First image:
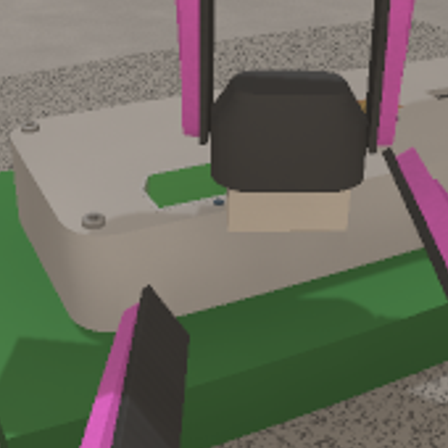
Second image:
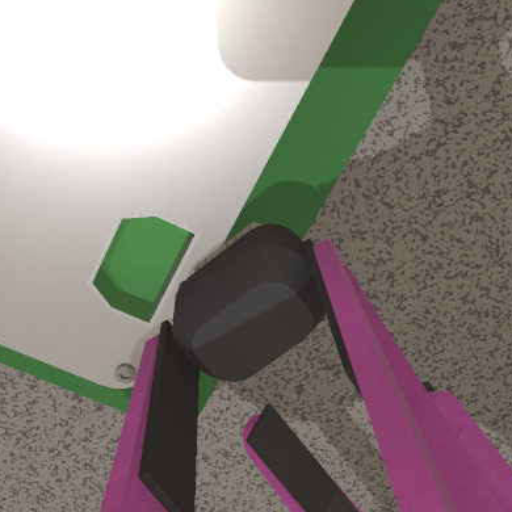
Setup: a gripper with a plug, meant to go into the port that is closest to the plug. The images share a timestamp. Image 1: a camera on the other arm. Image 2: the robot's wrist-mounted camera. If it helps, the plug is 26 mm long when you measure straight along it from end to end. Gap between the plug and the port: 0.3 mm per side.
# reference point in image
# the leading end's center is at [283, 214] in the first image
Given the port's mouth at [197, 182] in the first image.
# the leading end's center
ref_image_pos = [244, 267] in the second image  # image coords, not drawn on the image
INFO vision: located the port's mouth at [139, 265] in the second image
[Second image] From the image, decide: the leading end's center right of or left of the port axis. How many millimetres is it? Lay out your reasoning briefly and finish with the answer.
Leading end at [244, 267], port at [139, 265]
Gap along the axis ≈ 0.2 mm
Pushed straight in, it lands at [244, 267]
Its miss has a component of 105.1 px right
Scale that way ≈ 5.0 px/mm
Offset = 105.1 / 5.0 = 21.0 mm
So: right, 21.0 mm
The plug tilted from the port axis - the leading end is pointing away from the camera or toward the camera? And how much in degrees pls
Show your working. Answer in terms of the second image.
If it were straight, the plug would be seen about 25° from end-on
It's seen about 25° from end-on
Its rear end leans 25 - 25 = 0°
So: 0°
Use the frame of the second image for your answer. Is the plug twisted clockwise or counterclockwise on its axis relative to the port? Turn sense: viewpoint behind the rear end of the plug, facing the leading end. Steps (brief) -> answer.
Across its leading end, its midline runs from [203, 298] to [287, 235]
Matched to the port, that would run from [220, 310] to [270, 222]
So it's rolled about 24° clockwise
So: clockwise
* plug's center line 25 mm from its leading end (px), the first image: [290, 87]
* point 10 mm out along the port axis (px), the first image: [197, 136]
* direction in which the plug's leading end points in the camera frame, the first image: [-0.02, 0.89, 0.45]
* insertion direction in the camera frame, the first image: [-0.02, 0.89, 0.45]
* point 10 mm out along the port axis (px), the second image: [133, 288]
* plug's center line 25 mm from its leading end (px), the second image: [251, 330]
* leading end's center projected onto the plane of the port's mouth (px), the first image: [283, 215]
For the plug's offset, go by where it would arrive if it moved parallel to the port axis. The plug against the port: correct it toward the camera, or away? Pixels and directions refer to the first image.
away
